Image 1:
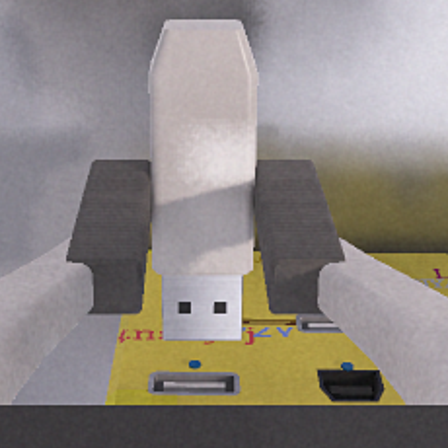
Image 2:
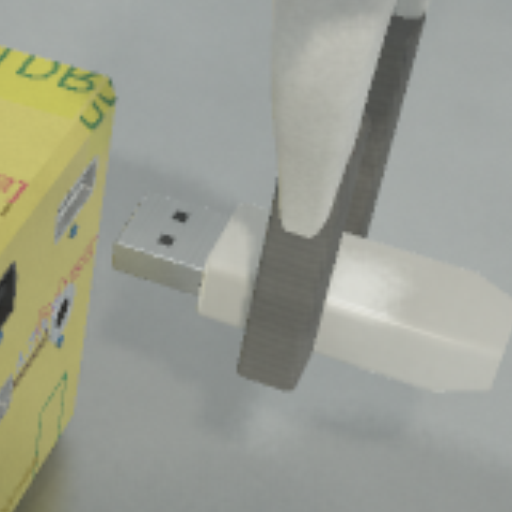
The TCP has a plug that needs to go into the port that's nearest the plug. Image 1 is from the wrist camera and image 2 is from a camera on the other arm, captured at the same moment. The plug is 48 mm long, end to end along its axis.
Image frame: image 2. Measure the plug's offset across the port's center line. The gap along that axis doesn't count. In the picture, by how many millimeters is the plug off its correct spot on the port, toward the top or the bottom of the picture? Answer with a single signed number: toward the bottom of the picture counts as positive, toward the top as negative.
+1.7 mm
